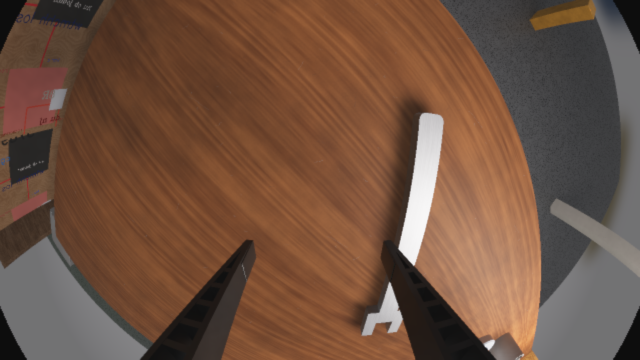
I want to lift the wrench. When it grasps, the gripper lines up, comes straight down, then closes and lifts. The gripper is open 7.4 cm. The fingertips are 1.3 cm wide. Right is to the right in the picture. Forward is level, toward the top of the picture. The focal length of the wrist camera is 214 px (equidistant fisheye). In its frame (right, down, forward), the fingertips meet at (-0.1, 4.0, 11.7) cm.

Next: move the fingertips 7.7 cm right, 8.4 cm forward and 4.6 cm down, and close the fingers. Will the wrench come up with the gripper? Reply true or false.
false

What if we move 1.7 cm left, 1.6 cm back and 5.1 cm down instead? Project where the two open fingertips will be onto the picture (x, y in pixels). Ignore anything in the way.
(254, 228) and (343, 229)

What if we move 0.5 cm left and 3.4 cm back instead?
(256, 288) and (366, 290)

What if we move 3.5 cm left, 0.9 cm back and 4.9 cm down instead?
(231, 221) and (320, 223)
